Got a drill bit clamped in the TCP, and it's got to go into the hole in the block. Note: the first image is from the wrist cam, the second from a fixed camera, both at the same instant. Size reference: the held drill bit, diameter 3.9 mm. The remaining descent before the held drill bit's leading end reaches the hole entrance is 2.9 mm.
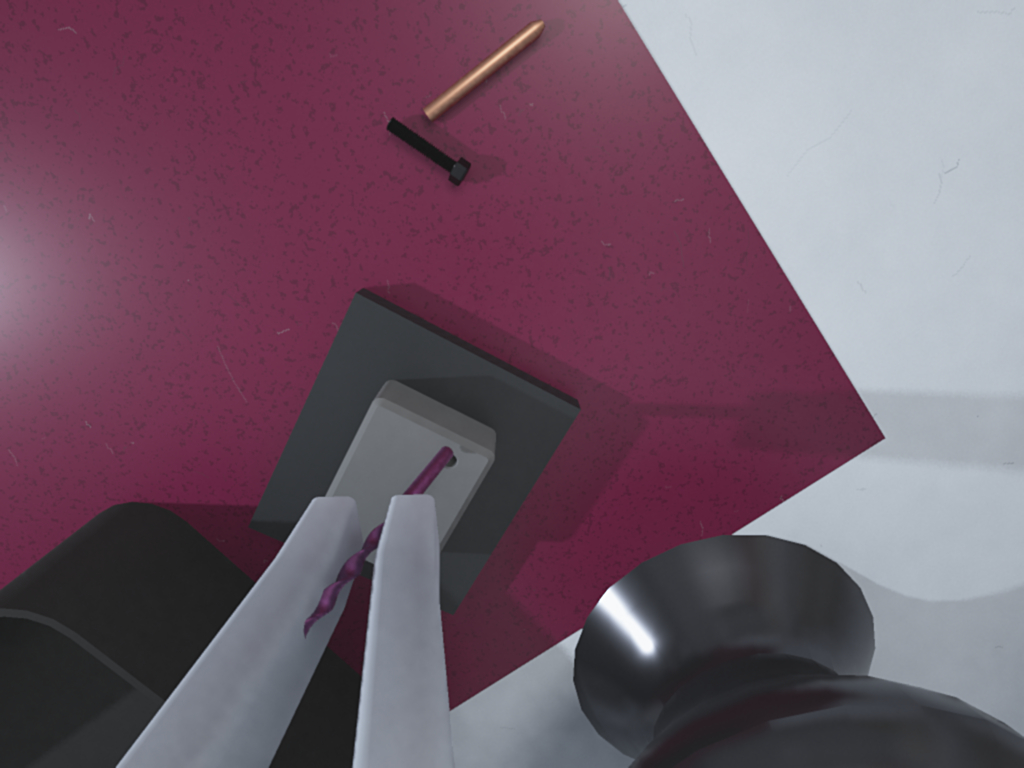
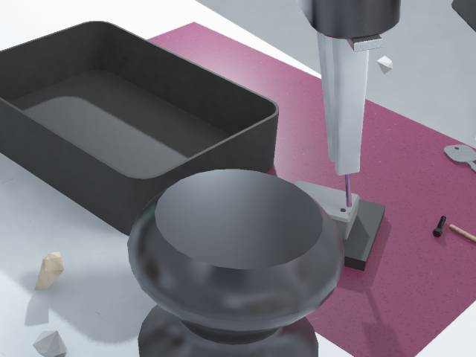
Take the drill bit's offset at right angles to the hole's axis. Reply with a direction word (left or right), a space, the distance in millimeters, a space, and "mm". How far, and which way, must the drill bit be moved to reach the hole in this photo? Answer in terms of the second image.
left 4 mm
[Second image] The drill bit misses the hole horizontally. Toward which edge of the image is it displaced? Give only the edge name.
right
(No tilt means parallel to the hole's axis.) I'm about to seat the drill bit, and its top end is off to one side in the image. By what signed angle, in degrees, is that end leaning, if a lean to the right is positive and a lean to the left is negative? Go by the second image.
-11.3°
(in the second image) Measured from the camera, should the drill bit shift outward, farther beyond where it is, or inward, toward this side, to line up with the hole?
Inward
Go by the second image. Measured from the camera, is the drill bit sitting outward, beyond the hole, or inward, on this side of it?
Outward
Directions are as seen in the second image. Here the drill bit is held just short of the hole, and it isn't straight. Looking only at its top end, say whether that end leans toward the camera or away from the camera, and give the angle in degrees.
Away from the camera, 14.6°
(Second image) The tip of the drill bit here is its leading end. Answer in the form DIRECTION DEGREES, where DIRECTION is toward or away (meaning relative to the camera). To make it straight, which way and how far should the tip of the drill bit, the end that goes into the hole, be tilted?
away 14.6
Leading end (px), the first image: (447, 451)
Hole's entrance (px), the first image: (449, 461)
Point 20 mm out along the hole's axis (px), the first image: (441, 496)
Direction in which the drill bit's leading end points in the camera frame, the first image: [0.28, -0.40, 0.87]
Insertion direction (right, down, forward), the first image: [-0.02, -0.32, 0.95]
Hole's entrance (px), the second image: (343, 210)
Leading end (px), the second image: (349, 206)
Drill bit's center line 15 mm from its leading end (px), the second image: (348, 187)
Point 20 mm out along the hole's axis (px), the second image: (346, 187)
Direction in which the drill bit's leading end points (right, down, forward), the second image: [0.08, 0.95, 0.30]
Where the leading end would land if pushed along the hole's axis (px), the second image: (348, 209)
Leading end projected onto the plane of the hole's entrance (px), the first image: (448, 447)
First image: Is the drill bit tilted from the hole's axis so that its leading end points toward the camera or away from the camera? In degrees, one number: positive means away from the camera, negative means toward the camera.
-10.0
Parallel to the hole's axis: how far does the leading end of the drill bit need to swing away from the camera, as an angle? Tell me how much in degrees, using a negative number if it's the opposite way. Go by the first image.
10.0
